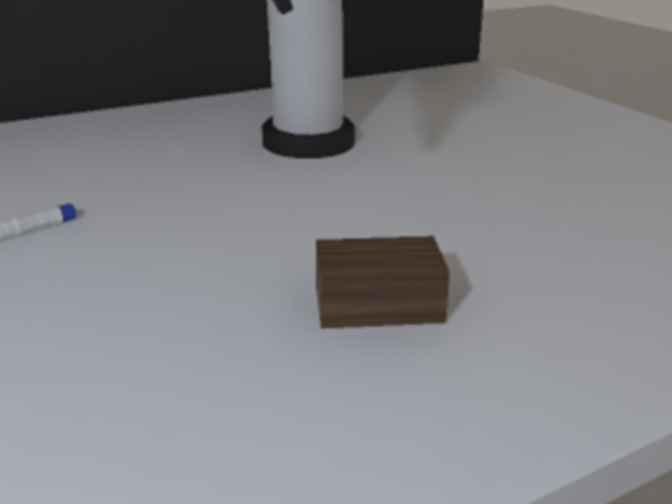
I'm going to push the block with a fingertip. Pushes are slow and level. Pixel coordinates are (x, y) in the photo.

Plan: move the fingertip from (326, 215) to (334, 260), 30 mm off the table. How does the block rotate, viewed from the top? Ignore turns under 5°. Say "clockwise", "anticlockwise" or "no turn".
anticlockwise
